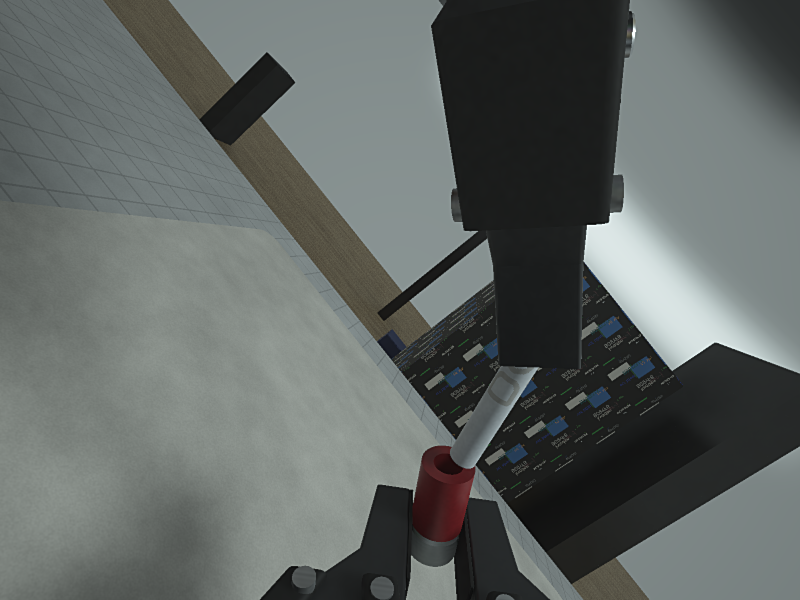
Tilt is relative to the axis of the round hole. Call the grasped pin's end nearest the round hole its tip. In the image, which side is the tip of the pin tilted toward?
Left

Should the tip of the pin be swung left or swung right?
It should be swung right.

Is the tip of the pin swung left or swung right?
It's swung left.

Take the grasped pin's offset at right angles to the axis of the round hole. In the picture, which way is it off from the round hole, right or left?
right

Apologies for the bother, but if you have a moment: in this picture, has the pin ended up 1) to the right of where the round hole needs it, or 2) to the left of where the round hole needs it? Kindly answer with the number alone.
1

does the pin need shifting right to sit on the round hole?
no
